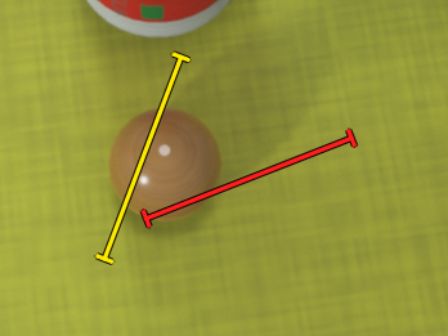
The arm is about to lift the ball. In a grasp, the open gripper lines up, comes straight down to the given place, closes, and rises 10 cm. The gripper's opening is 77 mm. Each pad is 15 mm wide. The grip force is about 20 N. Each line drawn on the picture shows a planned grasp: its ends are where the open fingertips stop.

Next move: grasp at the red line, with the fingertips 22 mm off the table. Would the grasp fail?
Yes
